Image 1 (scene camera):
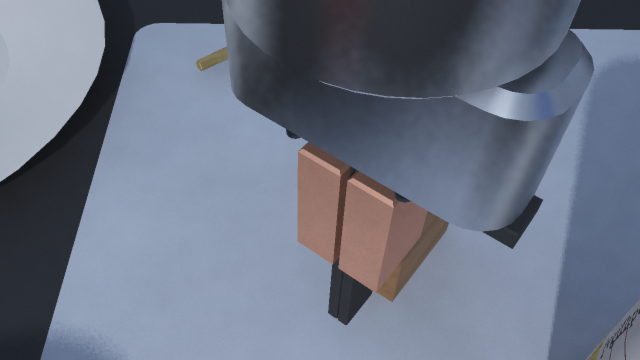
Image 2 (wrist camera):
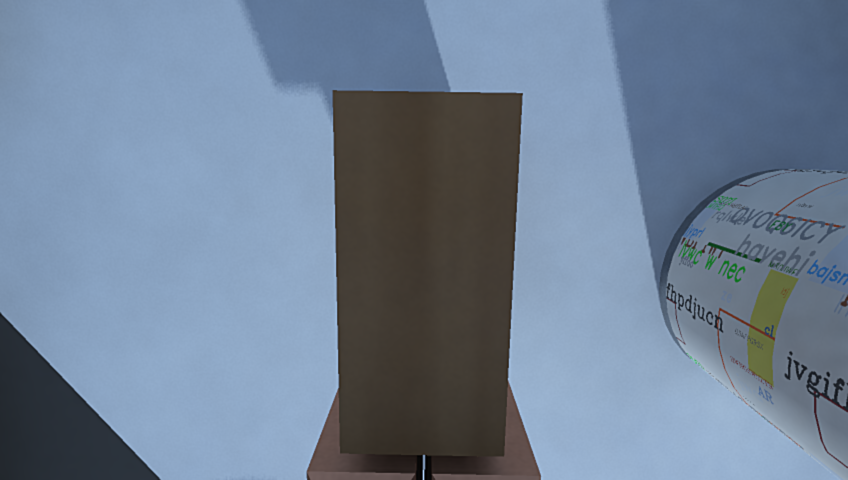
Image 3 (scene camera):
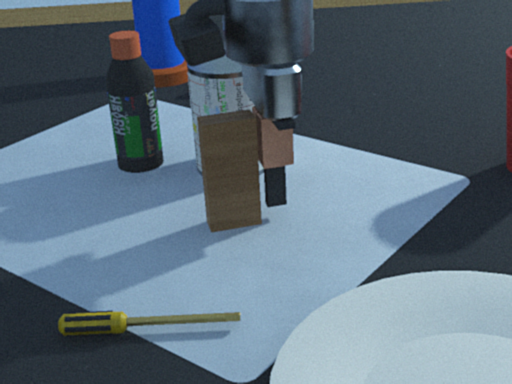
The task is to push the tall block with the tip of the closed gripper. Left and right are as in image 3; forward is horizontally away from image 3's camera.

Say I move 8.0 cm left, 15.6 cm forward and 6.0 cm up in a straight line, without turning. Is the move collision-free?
No
